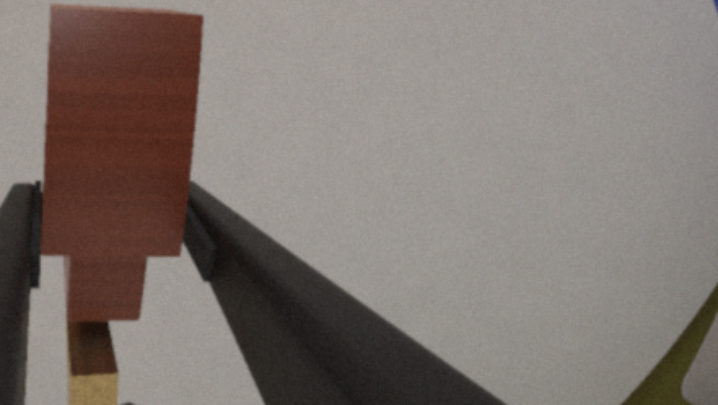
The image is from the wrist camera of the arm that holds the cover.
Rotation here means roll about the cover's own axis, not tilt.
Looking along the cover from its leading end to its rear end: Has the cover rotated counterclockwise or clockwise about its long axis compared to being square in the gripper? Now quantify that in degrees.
0 degrees
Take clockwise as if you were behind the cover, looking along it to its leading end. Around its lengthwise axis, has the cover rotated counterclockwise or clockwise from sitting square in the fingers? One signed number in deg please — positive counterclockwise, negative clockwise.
0
